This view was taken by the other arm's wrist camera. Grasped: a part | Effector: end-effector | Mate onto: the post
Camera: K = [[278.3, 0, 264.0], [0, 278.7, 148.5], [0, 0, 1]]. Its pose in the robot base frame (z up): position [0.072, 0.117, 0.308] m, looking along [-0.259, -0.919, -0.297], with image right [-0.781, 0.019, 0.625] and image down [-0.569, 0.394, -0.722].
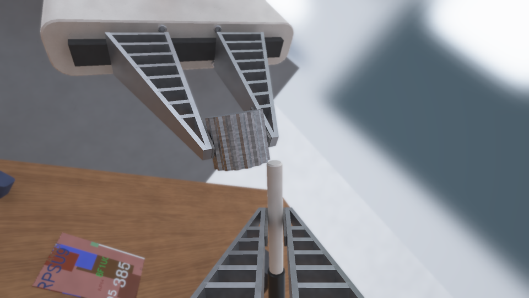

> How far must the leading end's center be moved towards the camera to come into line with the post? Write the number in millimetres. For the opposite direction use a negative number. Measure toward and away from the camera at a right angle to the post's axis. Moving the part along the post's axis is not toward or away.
-9.5

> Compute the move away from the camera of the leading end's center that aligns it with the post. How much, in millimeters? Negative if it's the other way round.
9.5

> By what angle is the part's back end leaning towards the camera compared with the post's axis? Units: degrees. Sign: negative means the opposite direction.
-10

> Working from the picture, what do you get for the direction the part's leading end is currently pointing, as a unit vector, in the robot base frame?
[-0.71, 0.23, -0.66]

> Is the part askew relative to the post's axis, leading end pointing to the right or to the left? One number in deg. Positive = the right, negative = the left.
7

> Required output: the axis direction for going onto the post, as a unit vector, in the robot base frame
[-0.64, 0.06, -0.76]

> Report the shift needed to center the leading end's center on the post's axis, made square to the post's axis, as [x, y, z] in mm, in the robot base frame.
[-12.5, -9.7, 9.8]

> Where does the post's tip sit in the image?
(274, 162)

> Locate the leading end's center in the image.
(242, 163)

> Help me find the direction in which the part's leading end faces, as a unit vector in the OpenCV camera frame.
[0.15, 0.97, 0.17]

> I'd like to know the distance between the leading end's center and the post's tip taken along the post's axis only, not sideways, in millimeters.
4.2 mm

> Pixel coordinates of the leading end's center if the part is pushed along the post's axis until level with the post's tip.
(242, 171)
